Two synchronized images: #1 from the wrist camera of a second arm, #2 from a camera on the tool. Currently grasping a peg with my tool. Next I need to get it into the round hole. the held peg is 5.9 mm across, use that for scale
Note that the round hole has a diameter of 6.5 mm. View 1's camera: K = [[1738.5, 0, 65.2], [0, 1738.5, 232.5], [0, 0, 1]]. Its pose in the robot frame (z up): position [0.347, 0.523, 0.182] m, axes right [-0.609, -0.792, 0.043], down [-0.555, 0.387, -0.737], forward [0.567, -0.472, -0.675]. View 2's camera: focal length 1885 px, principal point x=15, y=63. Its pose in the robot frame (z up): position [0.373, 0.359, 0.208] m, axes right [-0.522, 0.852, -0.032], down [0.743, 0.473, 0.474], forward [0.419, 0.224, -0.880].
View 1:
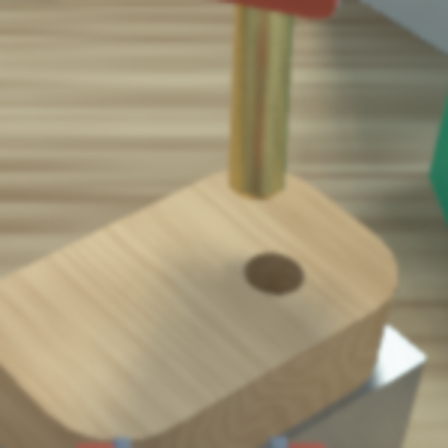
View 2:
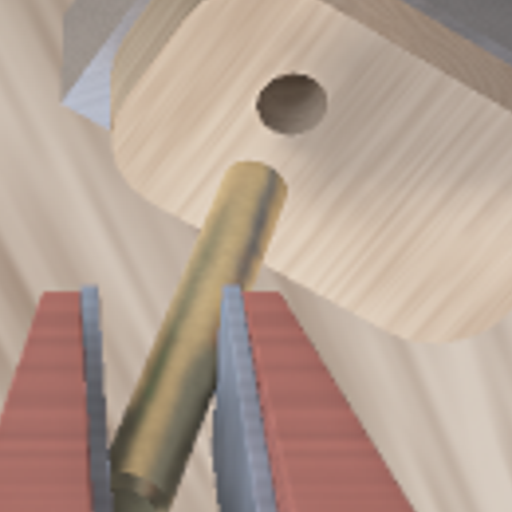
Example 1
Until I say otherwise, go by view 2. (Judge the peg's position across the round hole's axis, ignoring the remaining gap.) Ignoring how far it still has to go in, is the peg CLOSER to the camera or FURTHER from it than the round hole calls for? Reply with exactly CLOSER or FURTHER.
FURTHER
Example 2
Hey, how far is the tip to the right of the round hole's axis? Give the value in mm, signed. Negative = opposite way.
-4.2
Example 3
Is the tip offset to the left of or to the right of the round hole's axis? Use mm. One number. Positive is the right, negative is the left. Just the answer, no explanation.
-4.2
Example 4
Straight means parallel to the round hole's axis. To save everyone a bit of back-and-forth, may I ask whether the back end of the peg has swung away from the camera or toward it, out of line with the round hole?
Away
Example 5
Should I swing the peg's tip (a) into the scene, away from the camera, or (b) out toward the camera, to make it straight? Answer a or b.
a
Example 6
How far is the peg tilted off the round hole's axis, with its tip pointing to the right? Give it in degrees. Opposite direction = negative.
20
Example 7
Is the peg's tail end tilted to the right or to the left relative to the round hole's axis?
Left
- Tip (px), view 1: x=256, y=193
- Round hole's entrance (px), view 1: x=274, y=273
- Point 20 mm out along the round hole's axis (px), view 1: x=299, y=125
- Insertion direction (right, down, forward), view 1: [-0.04, 0.74, 0.68]
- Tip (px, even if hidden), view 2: x=257, y=180
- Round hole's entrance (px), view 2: x=292, y=104
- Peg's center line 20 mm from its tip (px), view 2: x=196, y=334
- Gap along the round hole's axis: 7.1 mm
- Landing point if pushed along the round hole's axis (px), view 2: x=251, y=140
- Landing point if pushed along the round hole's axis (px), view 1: x=248, y=242
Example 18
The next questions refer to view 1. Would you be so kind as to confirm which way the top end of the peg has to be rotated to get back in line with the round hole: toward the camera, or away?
Toward
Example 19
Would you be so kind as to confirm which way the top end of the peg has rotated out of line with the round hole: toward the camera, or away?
Away
